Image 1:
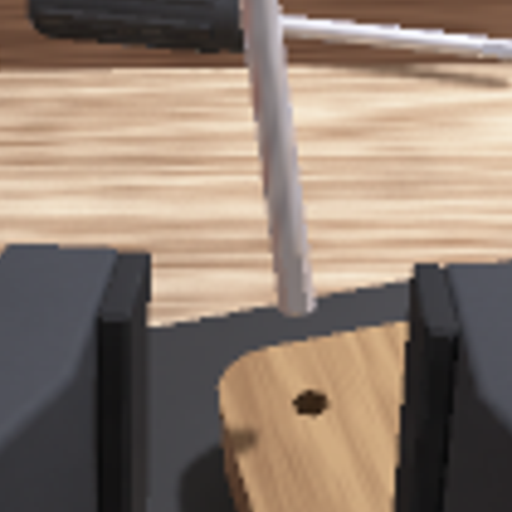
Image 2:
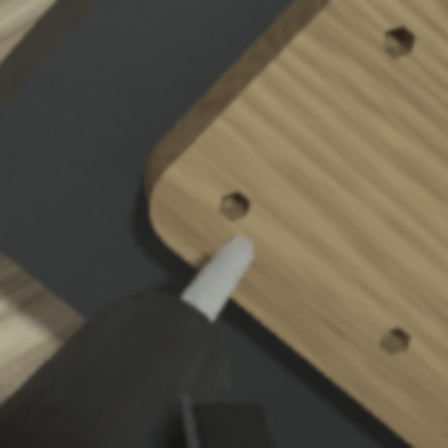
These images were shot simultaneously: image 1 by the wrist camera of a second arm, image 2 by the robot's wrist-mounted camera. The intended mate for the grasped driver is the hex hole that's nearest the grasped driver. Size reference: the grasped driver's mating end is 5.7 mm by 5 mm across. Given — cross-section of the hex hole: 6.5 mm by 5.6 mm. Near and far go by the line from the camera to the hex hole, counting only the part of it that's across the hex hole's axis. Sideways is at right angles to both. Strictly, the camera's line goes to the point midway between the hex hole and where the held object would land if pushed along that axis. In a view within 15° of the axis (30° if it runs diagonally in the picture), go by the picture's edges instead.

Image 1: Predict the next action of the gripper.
Swing the grasped driver's tail end 5 degrees right and 20 degrees to the near side, pivoting on its tip. Twist it 23 degrees clockwise, as seen from its tail end. Shift the grasped driver 1.7 mm right and 0.7 mm to the near side. Then push it straight in.
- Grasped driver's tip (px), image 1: (297, 310)
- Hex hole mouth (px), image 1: (311, 403)
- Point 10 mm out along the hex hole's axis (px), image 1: (310, 359)
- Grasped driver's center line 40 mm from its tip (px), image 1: (266, 60)
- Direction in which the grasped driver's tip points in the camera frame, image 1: [0.12, 0.94, 0.32]
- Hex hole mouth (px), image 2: (234, 206)
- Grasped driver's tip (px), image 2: (239, 250)
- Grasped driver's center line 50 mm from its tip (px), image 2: (194, 312)
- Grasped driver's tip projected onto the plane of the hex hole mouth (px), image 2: (225, 208)
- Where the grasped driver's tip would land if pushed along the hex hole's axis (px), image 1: (300, 400)
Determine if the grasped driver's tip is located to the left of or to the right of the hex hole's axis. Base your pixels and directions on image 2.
Left
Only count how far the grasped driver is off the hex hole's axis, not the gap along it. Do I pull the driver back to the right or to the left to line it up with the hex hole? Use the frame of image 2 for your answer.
right
